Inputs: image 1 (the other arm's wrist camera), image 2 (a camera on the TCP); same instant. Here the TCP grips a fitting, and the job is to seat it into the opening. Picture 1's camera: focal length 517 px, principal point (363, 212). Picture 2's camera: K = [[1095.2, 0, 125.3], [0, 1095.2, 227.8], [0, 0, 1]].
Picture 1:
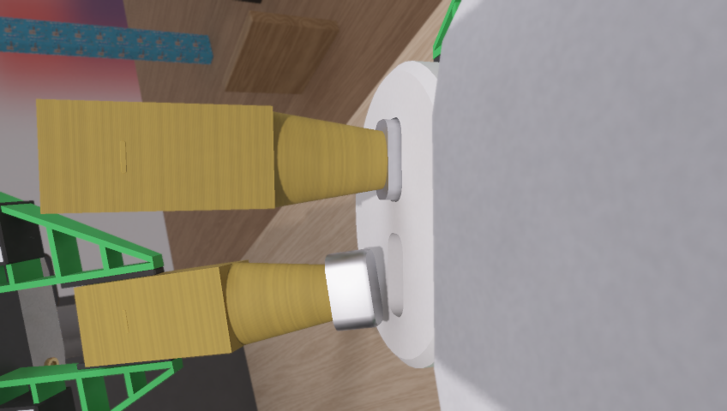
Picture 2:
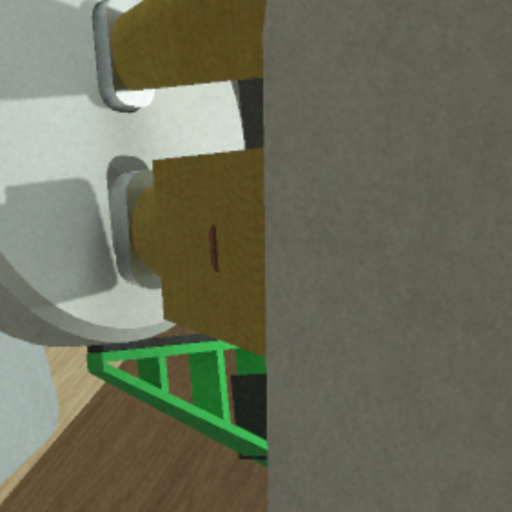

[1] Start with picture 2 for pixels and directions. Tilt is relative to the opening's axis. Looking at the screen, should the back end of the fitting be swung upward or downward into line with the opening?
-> upward

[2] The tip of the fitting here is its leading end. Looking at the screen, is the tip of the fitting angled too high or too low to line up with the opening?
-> Too high

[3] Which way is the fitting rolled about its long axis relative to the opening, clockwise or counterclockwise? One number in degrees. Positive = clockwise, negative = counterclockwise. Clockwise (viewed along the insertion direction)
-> -3

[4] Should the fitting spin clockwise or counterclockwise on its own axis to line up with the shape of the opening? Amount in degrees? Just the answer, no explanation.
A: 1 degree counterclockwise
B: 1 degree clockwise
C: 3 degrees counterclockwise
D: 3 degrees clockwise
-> D

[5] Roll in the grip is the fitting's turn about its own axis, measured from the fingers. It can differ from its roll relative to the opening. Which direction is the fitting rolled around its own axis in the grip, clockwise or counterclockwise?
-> counterclockwise

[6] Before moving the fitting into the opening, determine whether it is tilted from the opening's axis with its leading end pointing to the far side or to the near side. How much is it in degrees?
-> far side, 30 degrees

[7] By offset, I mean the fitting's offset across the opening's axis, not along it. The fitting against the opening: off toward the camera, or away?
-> toward the camera

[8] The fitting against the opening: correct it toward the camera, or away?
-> away

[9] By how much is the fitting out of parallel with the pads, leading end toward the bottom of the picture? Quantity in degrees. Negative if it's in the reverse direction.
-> 0
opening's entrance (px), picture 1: (395, 274)
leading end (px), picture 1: (374, 286)
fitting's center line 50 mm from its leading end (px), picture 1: (192, 309)
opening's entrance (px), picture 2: (132, 212)
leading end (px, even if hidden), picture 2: (141, 227)
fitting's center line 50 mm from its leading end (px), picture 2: (254, 238)
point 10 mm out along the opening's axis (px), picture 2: (175, 203)
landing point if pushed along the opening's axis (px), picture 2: (123, 230)
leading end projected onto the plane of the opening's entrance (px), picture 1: (391, 285)
